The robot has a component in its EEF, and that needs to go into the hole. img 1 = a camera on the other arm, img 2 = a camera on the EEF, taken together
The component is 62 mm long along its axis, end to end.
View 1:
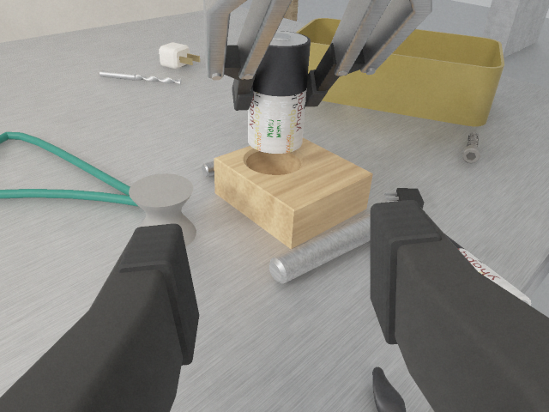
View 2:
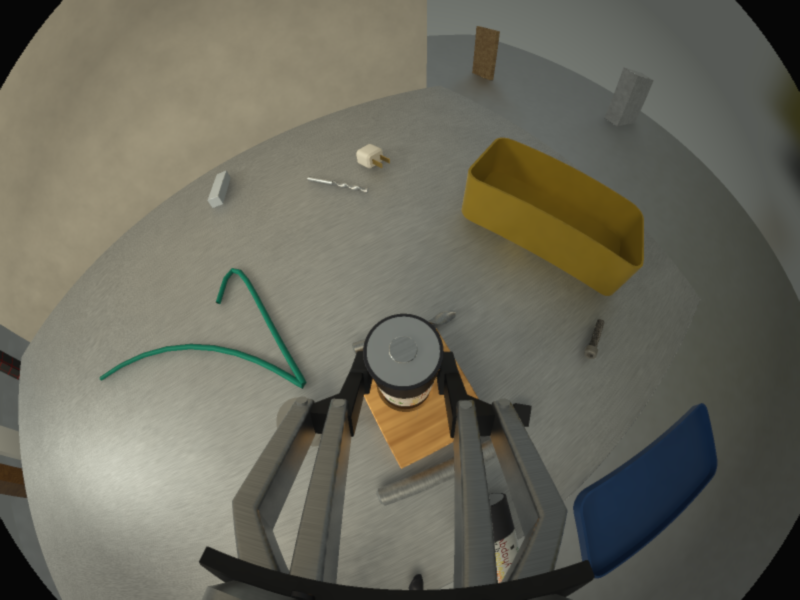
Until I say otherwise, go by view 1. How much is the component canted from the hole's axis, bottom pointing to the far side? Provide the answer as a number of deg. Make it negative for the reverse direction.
0
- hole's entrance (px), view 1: [273, 159]
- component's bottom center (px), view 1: [274, 141]
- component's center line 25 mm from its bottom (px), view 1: [276, 102]
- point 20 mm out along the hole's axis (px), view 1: [275, 129]
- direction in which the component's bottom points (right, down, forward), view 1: [-0.04, 0.83, 0.56]
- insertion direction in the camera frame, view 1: [-0.04, 0.83, 0.56]
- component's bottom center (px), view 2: [405, 379]
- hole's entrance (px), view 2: [405, 383]
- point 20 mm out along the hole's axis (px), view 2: [405, 377]
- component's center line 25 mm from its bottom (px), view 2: [404, 370]
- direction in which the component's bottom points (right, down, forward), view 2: [0.04, 0.45, 0.89]
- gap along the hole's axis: 12 mm
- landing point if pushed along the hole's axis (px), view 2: [406, 383]
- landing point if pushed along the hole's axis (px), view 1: [274, 159]
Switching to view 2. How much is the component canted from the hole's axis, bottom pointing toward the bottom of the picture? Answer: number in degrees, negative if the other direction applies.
0
